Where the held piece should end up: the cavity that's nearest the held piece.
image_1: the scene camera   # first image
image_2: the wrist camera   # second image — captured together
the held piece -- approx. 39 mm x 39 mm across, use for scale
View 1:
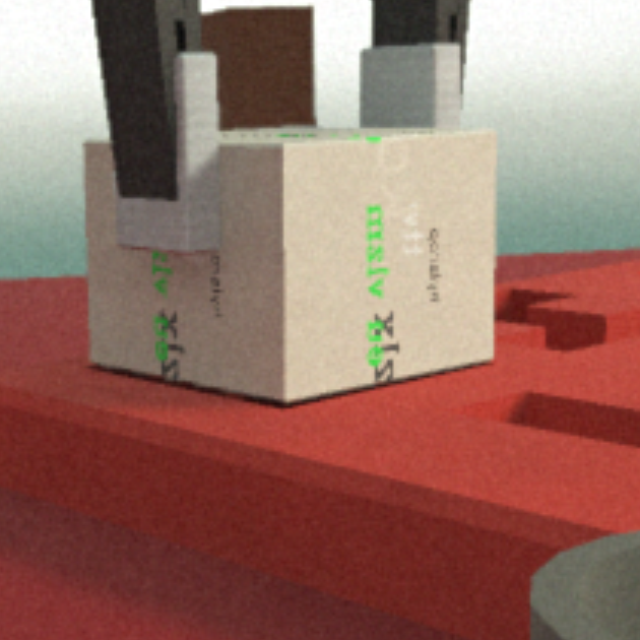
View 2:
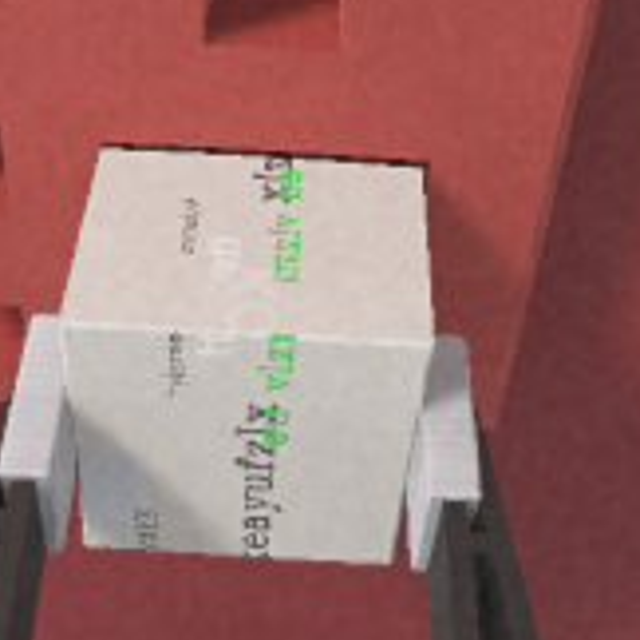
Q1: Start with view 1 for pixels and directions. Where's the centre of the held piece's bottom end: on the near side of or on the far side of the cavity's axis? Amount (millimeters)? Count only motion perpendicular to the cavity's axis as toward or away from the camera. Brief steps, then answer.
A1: View 1: leading end at (288, 362), cavity at (286, 365)
View 2: leading end at (255, 275), cavity at (259, 274)
Let g be the gap along the axis, d the offset away from view 1's camera, and s the offset to the right in view 1
s ≈ 0.4 mm
In view 1 it looks 0.3 mm out along the axis: 0.98 g + 0.19 d = 0.3
In view 2 it looks -0.5 mm across the axis (right is positive): -0.68 d - 0.73 s = -0.5
Solving: g = 0.2 mm, d = 0.3 mm
So: 0.3 mm to the far side
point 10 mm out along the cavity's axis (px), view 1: (285, 293)
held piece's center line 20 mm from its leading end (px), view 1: (287, 217)
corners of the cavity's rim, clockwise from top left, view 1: (82, 367), (288, 330), (496, 362), (282, 409)
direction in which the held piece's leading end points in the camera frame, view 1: [0.03, 0.98, 0.19]
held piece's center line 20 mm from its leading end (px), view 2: (246, 386)
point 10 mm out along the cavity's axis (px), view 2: (255, 327)
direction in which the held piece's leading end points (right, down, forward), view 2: [0.01, -0.76, 0.65]
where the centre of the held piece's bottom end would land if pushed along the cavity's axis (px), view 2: (255, 274)
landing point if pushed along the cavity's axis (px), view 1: (288, 364)

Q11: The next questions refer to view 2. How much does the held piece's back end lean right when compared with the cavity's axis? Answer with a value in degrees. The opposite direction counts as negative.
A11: 0
